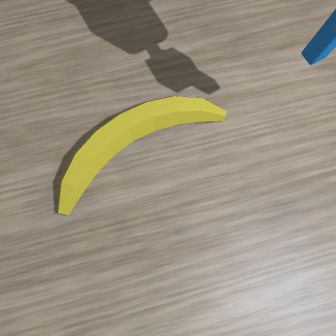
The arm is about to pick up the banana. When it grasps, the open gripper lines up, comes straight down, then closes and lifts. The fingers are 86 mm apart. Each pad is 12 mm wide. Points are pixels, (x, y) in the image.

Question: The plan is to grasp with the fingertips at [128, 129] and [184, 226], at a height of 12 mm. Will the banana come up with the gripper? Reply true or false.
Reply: false
